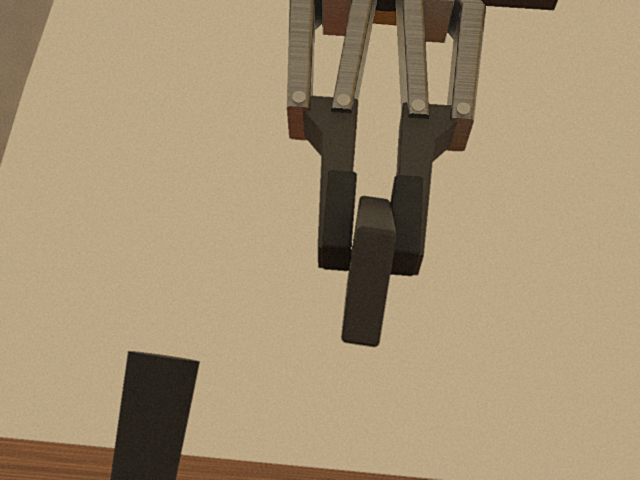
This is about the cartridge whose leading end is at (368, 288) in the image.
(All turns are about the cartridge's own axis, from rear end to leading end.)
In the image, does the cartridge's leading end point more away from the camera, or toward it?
toward

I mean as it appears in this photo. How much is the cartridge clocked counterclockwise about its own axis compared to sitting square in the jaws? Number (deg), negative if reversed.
-4
